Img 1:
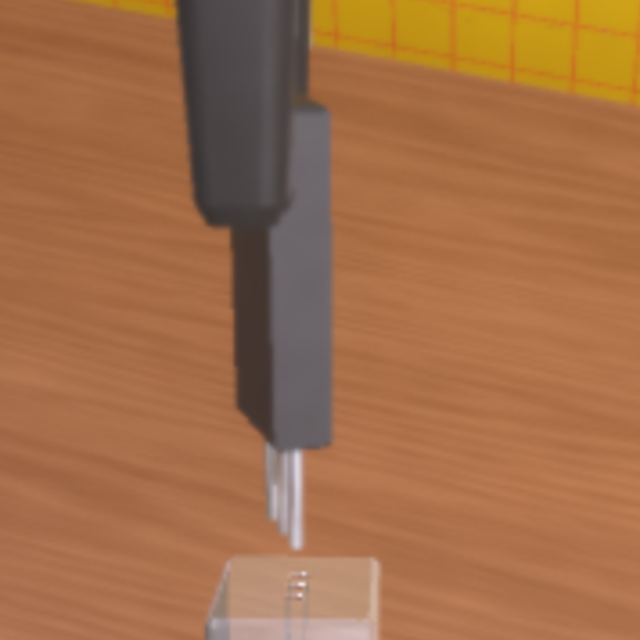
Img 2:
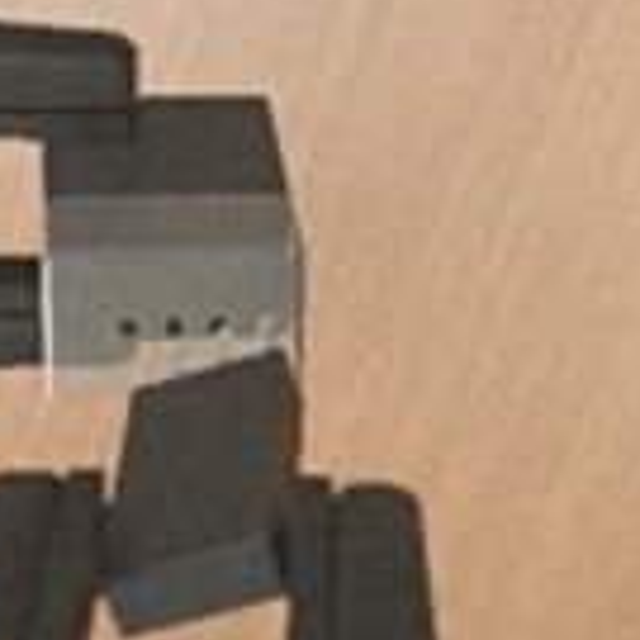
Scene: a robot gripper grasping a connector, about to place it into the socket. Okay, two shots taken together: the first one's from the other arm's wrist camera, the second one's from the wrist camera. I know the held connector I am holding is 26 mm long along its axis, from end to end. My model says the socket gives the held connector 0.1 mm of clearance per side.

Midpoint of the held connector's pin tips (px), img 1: (284, 530)
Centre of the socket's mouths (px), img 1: (296, 585)
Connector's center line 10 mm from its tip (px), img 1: (281, 373)
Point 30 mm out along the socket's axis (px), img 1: (289, 62)
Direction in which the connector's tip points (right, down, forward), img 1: [0.00, 0.89, 0.45]
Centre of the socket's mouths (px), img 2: (175, 328)
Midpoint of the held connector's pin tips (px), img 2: (225, 335)
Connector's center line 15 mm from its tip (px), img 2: (208, 473)
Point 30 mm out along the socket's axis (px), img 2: (209, 625)
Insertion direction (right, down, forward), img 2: [-0.10, -0.46, 0.88]
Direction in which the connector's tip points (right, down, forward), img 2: [0.03, -0.46, 0.89]
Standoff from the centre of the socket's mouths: 2.8 mm
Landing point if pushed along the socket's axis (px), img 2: (222, 313)
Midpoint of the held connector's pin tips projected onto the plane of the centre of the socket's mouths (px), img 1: (285, 574)
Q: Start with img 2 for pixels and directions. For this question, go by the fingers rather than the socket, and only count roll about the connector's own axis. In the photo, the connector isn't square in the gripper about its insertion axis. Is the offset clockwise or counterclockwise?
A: Counterclockwise
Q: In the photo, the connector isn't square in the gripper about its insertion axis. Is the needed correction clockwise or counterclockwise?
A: Clockwise
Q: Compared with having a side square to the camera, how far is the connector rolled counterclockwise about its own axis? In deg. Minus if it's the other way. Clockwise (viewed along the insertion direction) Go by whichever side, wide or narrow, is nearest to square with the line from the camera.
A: 25.7
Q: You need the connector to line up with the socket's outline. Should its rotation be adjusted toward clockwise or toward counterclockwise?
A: It should be adjusted toward clockwise.
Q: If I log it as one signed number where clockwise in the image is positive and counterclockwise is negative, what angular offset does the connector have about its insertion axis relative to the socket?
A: -19.9°
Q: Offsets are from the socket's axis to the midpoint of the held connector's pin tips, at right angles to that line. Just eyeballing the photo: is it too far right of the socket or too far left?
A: It's too far right.
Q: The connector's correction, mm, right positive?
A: -2.8 mm
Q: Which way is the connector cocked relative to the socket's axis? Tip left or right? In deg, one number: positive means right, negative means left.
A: 7.5
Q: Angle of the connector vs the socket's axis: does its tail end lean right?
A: No
